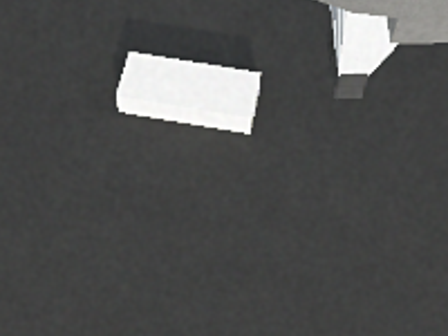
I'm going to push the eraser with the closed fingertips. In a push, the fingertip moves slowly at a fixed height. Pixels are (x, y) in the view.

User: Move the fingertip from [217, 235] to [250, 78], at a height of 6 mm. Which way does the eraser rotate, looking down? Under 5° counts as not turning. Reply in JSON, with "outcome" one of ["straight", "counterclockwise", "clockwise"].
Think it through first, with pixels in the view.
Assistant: In the view, it goes mostly up.
The center of mass is at [189, 92].
The push's line passes right of the center of mass.
Pushing up, right of the center of mass, turns it counterclockwise.
Answer: {"outcome": "counterclockwise"}
